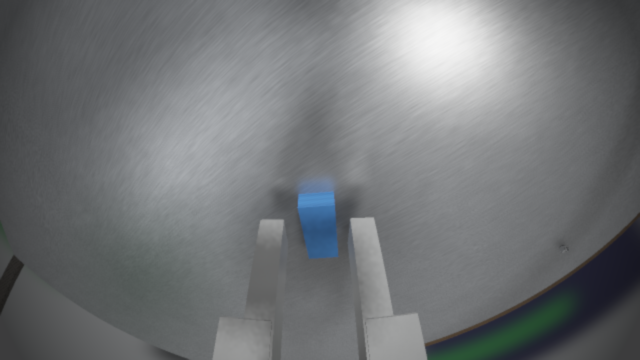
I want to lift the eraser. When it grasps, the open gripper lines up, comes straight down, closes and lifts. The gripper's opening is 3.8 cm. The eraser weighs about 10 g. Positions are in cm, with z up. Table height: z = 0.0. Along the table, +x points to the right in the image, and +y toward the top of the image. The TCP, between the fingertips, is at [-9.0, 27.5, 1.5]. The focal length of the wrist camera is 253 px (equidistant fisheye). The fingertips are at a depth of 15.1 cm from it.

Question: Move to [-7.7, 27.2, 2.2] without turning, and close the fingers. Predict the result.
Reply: The fingers miss it, and close on air.
